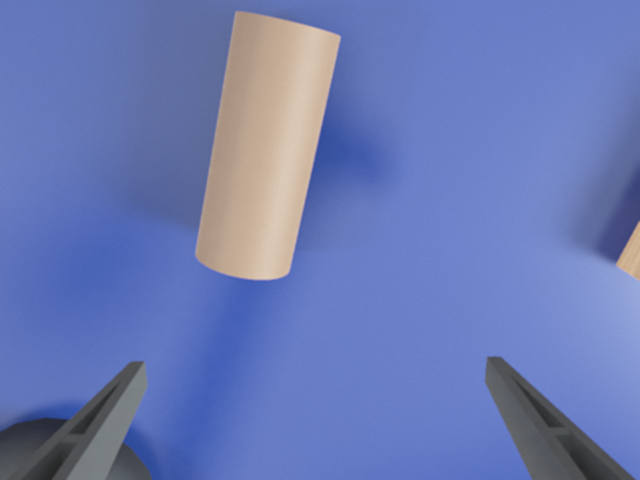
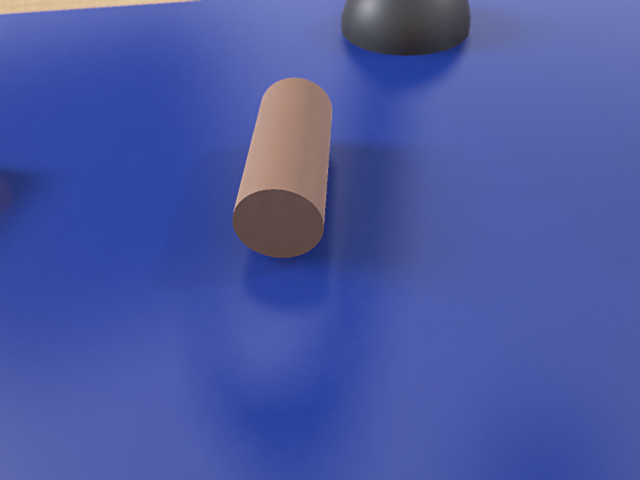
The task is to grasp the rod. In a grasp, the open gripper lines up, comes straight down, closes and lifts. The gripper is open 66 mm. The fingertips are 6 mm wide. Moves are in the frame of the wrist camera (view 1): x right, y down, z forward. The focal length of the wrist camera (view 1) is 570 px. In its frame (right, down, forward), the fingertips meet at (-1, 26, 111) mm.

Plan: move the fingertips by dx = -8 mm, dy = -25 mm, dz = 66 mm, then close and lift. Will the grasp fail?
No.

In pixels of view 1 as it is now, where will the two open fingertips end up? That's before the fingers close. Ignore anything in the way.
(184, 244) and (397, 241)

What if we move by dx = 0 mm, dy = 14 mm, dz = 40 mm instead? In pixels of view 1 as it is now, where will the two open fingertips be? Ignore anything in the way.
(193, 389) and (442, 386)

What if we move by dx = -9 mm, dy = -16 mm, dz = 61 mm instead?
(178, 274) and (396, 271)

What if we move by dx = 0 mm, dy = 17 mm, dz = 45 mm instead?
(196, 396) and (437, 392)

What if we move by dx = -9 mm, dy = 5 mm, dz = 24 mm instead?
(139, 372) and (419, 368)
